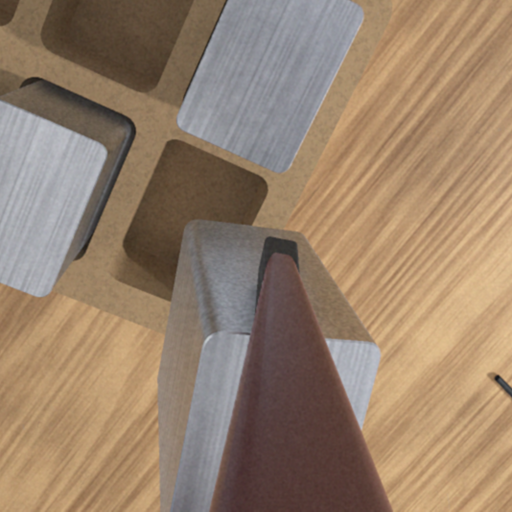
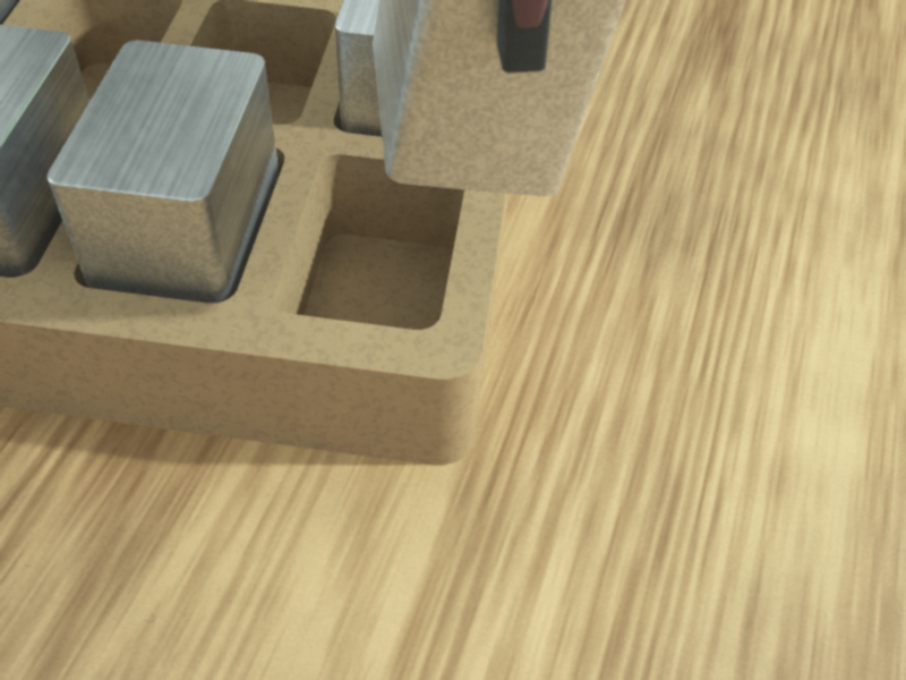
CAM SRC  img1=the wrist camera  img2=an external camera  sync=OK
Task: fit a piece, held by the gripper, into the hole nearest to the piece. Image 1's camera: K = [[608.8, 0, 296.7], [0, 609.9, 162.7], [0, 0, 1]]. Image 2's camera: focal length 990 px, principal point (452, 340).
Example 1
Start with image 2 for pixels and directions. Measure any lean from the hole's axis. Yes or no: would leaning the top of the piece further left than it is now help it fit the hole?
yes
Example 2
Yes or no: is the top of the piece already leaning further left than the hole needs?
no
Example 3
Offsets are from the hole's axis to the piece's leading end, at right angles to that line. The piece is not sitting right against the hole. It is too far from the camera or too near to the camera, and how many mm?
Too near to the camera, by 3.4 mm.
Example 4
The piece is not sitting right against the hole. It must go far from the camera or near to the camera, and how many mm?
Far from the camera, by 3.4 mm.
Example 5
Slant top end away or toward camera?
toward
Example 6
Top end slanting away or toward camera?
away
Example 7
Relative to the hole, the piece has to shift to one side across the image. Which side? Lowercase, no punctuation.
left
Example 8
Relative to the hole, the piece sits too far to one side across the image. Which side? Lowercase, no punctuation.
right
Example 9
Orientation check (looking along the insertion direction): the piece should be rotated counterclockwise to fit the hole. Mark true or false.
False
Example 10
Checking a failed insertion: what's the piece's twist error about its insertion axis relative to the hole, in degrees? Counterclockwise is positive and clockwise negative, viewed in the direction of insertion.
14°
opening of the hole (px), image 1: (187, 229)
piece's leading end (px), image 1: (231, 310)
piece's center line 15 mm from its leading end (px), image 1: (239, 338)
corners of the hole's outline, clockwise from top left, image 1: (166, 133), (273, 181), (206, 316), (104, 275)
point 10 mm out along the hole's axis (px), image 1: (183, 241)
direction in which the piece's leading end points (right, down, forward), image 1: [-0.23, -0.25, 0.94]
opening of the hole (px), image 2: (375, 235)
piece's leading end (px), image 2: (459, 112)
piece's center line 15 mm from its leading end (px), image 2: (475, 49)
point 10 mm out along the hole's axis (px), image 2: (374, 204)
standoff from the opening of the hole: 3.95 cm
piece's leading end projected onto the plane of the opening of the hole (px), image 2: (452, 246)
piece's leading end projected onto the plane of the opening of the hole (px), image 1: (237, 252)
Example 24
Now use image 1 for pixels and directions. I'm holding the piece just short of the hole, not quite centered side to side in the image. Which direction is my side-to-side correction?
Leftward.
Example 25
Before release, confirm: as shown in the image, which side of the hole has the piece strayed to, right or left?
Right
